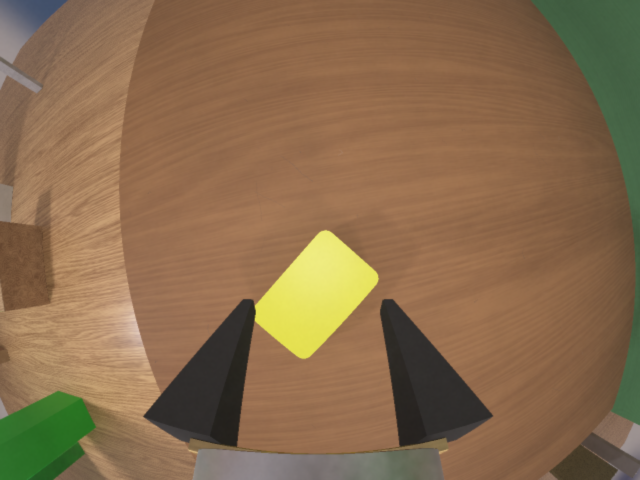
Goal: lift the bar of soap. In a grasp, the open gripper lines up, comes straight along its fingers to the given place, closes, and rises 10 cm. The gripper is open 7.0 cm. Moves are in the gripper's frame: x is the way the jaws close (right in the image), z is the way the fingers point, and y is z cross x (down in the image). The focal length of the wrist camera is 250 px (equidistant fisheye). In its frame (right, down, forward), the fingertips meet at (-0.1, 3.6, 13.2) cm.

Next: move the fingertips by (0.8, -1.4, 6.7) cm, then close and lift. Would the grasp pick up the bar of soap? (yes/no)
no

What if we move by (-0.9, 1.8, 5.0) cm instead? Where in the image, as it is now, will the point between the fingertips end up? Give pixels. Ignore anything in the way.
(306, 273)

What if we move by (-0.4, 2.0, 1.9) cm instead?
(311, 305)

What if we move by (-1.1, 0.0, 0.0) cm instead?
(297, 306)
